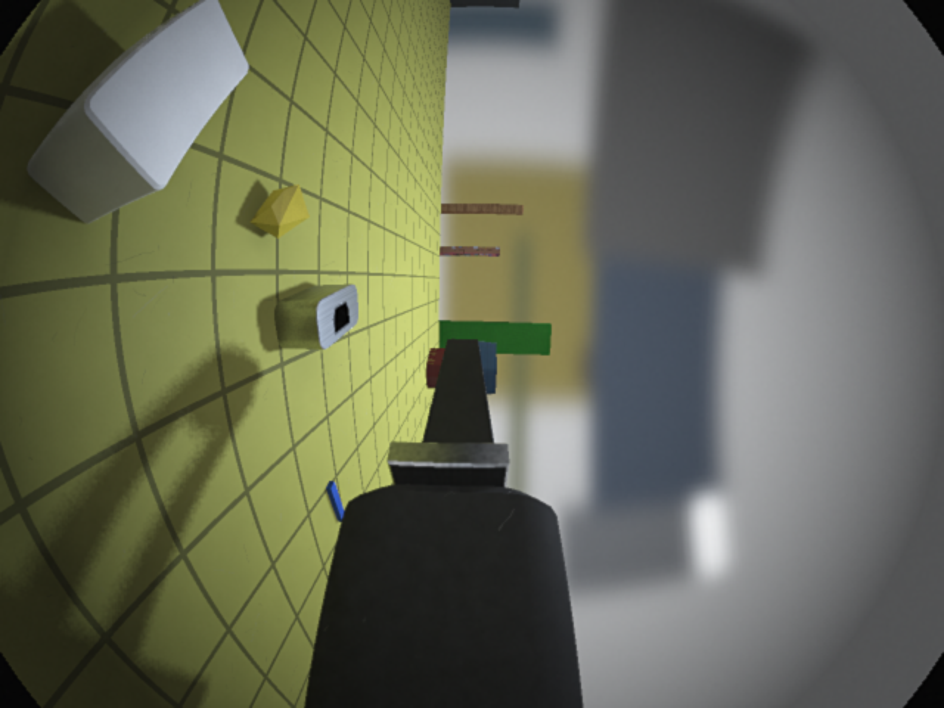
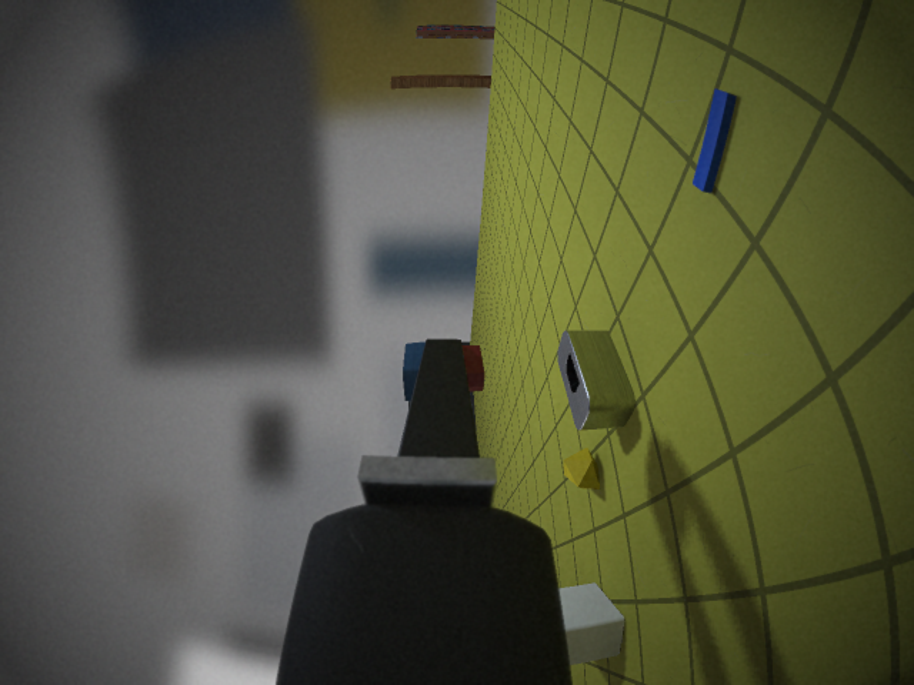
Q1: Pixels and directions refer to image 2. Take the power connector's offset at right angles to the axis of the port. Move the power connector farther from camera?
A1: Yes
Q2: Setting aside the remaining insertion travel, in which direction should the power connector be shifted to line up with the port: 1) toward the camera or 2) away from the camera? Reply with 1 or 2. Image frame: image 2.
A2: 2
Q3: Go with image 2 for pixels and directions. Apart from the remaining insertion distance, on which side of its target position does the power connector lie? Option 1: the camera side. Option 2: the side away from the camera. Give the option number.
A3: 1
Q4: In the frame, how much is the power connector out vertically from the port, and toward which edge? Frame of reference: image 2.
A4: 4 mm, toward the top edge
